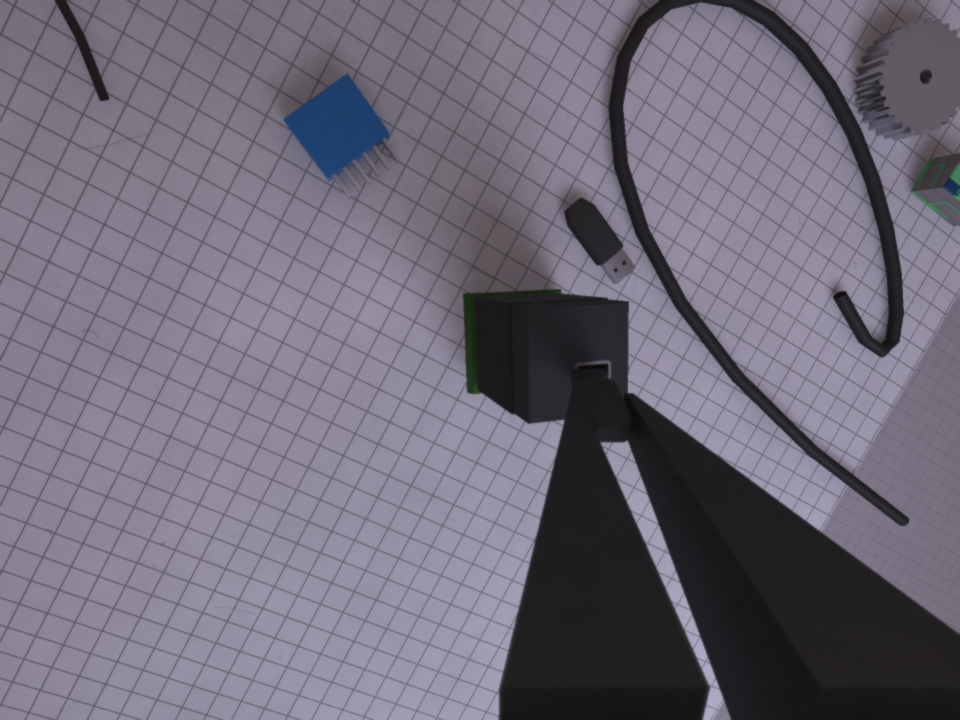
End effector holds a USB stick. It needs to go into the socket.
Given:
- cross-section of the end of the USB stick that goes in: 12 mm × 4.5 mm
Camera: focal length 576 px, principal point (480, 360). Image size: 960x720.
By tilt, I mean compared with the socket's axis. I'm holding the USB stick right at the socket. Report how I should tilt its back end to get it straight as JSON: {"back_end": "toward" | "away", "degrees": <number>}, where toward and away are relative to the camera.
{"back_end": "away", "degrees": 10.2}
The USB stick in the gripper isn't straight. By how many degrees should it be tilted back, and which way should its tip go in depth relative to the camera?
10.2°, tip toward the camera
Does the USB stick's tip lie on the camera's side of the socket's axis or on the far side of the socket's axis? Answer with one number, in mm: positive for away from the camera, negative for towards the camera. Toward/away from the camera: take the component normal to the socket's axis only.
-3.5
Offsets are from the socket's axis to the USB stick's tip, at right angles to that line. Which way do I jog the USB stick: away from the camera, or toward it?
away
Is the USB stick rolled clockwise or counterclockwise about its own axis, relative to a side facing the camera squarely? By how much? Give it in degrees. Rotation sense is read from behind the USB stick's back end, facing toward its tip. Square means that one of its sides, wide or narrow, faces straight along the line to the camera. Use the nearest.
clockwise, 23.9°
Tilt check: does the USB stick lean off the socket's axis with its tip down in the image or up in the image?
up
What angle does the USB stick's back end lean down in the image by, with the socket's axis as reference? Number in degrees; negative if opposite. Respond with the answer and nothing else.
+19.4
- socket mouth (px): (592, 371)
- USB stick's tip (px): (587, 374)
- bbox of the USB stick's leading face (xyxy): [570, 368, 604, 380]
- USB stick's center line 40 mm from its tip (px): (610, 431)
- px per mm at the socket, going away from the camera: 2.4
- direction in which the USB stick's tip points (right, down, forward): [0.00, -0.40, 0.92]
